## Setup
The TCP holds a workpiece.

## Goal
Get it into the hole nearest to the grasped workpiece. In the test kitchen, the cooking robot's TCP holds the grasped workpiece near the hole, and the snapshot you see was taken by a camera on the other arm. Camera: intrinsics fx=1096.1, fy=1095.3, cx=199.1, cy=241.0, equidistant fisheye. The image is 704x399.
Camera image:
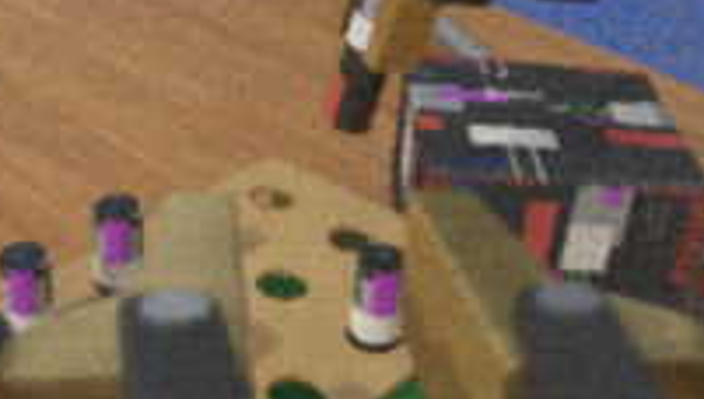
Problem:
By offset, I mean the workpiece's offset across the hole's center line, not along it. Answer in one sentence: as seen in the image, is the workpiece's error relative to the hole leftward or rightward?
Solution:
Its error is leftward.

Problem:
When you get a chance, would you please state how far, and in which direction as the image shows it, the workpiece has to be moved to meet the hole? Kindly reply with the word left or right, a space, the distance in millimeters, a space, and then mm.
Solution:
right 5 mm

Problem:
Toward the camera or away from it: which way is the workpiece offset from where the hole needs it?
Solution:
Toward

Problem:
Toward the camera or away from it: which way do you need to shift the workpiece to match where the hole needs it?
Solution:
Away

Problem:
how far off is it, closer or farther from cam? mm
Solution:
closer, 3 mm

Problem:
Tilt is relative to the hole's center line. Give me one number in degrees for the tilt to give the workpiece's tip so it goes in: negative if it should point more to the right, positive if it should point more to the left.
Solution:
-11°

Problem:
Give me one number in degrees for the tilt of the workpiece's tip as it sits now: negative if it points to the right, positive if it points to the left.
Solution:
+11°

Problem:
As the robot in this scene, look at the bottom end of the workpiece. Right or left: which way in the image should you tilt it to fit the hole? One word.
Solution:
right
